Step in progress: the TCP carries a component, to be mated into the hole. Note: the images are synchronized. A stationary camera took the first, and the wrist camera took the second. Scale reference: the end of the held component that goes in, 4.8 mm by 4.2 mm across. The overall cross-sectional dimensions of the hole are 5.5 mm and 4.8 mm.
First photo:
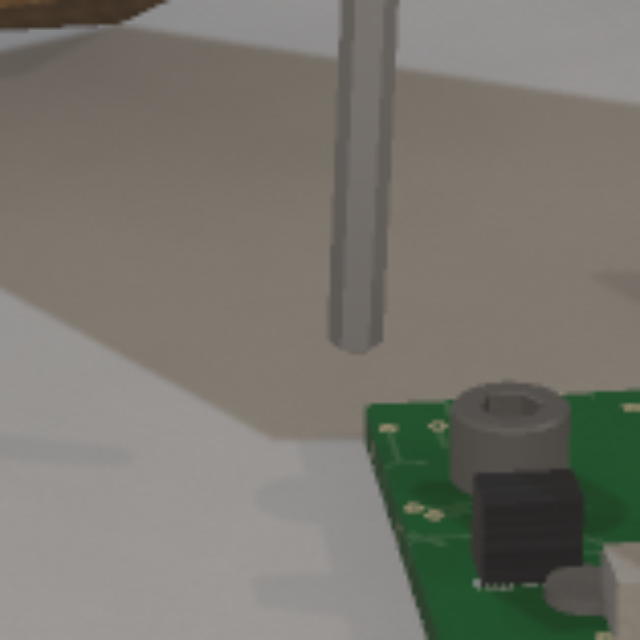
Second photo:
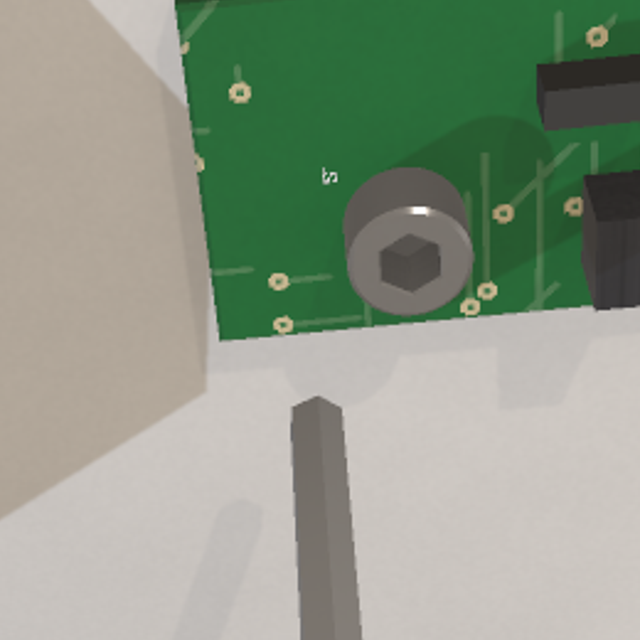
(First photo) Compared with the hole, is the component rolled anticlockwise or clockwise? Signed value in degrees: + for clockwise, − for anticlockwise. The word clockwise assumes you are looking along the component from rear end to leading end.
8
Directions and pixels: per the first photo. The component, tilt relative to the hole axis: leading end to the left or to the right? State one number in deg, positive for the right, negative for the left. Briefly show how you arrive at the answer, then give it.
Leading end at (355, 343)
30 mm back along its center line: (369, 15)
If it were straight, that would be at (356, 15)
The difference has a component of 12.3 px to the right
At about 11.99 px/mm, that's 12.3 / 11.99 = 1.0 mm
Its rear end leans asin(1.0 / 30) = 2° that way, so its leading end points to the left
So: -2
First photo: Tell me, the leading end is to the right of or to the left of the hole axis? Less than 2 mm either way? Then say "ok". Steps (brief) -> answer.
Leading end at (355, 343), hole at (510, 404)
Gap along the axis ≈ 2.7 mm
Pushed straight in, it lands at (354, 371)
Its miss has a component of 156.3 px to the left
Scale that way ≈ 11.63 px/mm
Offset = 156.3 / 11.63 = 13.4 mm
So: Left
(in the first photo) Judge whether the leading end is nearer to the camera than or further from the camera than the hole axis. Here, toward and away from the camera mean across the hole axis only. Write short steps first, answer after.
The first photo: leading end at (355, 343), hole at (510, 404)
The second photo: leading end at (316, 417), hole at (410, 265)
Let g be the gap along the axis, d the offset away from the first photo's camera, and s the offset to the right in the first photo
s ≈ -13.4 mm
In the first photo it looks 5.1 mm out along the axis: 0.91 g + 0.42 d + 0.01 s = 5.1
In the second photo it looks -9.6 mm across the axis (right is positive): -0.97 d + 0.23 s = -9.6
Solving: g = 2.7 mm, d = 6.7 mm
So: Further
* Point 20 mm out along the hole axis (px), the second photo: (431, 411)
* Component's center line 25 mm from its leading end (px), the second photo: (329, 608)
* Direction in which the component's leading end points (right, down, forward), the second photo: [0.01, -0.63, 0.77]
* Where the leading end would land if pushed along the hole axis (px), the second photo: (314, 399)
